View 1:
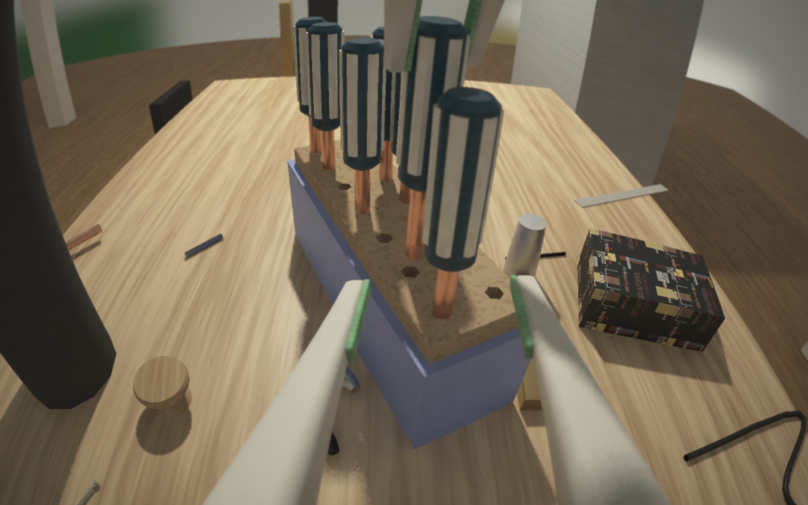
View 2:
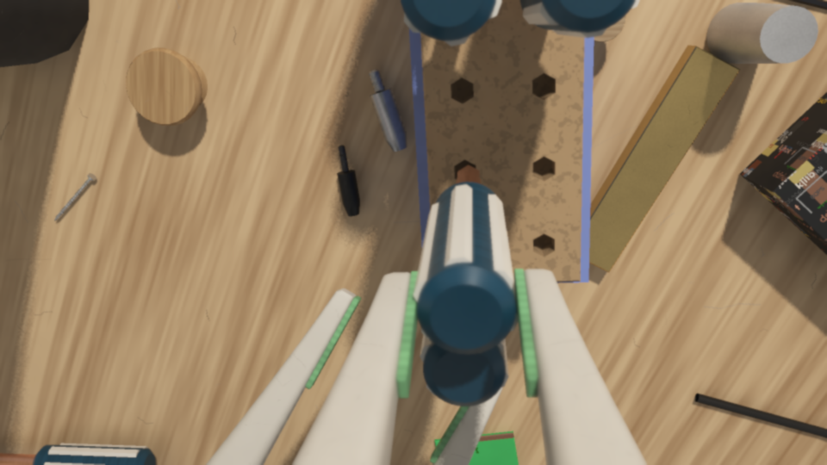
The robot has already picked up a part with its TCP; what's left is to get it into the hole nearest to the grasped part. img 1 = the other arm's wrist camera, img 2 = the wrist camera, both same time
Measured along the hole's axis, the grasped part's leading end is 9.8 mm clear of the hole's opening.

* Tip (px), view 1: (413,255)
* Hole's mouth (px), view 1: (410,271)
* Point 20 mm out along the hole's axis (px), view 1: (412,240)
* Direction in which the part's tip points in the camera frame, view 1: [-0.07, 0.76, 0.65]
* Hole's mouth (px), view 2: (465,171)
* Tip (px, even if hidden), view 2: (468,176)
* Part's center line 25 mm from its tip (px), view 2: (468,196)
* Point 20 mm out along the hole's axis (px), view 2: (464,183)
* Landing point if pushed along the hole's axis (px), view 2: (468,171)
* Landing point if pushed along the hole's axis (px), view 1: (412,270)
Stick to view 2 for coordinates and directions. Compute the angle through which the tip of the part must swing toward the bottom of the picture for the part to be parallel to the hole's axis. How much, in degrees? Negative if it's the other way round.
3
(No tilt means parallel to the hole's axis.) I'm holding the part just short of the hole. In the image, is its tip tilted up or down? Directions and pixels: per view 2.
Up
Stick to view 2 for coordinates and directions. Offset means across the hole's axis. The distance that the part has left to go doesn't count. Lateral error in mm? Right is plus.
1.5 mm
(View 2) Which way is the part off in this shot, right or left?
It's off to the right.
